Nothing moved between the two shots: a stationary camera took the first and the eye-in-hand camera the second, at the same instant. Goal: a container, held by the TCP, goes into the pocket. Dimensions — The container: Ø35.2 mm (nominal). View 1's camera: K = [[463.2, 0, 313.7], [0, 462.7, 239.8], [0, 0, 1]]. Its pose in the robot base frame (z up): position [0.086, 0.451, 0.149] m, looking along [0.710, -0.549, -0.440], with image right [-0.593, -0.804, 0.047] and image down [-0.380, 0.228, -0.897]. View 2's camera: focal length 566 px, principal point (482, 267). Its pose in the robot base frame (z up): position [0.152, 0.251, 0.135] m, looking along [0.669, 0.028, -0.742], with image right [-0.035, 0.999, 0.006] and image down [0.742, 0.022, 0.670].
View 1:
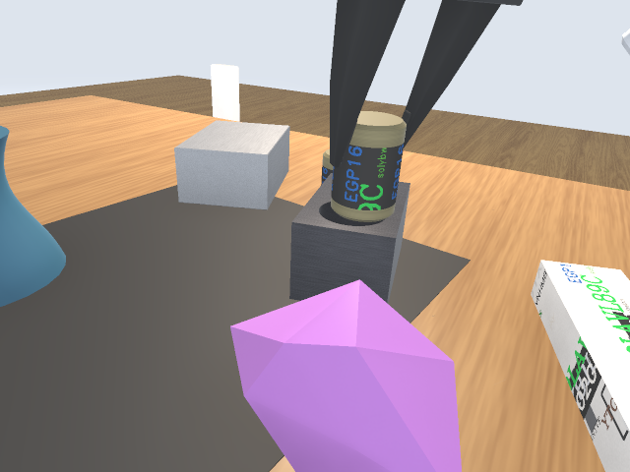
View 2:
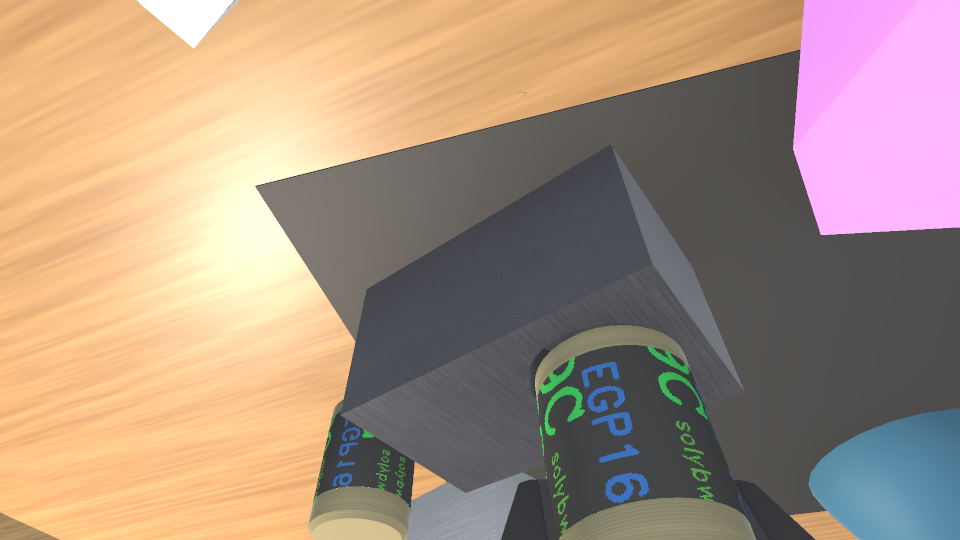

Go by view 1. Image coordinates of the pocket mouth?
(352, 212)
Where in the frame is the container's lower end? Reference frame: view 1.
(362, 209)
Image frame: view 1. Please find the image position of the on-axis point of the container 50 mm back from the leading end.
(371, 119)
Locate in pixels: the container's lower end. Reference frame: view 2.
(608, 370)
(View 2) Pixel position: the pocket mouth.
(604, 375)
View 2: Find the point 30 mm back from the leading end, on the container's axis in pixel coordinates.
(637, 490)
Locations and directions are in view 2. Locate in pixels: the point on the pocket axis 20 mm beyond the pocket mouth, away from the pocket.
(619, 448)
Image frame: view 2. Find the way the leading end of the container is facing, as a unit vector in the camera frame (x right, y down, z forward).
[-0.03, -0.65, 0.76]
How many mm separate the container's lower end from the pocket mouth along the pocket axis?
3.6 mm
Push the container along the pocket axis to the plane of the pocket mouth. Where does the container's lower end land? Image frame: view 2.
(605, 358)
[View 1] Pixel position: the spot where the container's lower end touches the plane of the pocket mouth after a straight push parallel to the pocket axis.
(361, 215)
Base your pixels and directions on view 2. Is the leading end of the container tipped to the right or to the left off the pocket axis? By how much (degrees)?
Left, 1°
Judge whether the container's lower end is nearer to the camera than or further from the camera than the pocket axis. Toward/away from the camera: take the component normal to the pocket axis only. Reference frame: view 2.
Nearer
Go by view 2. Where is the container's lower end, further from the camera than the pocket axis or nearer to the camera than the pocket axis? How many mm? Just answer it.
Nearer, 6.5 mm
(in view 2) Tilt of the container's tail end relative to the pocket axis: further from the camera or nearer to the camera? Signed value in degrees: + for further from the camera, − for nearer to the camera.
-1
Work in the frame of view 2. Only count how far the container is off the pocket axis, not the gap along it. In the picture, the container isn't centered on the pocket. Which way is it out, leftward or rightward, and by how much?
Rightward, 1.1 mm
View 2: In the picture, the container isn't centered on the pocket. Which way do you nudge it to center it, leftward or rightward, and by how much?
Leftward, 1.1 mm
